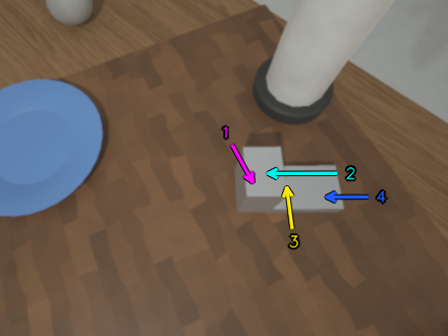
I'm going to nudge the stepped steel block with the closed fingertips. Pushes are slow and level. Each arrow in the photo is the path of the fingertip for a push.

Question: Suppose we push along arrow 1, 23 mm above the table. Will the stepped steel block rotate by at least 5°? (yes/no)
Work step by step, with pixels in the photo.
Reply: The push goes from (232, 145) to (252, 181).
In the photo, it goes mostly down.
The center of mass is at (272, 184).
The push's line passes left of the center of mass.
Pushing down, left of the center of mass, turns it counterclockwise.
Answer: yes
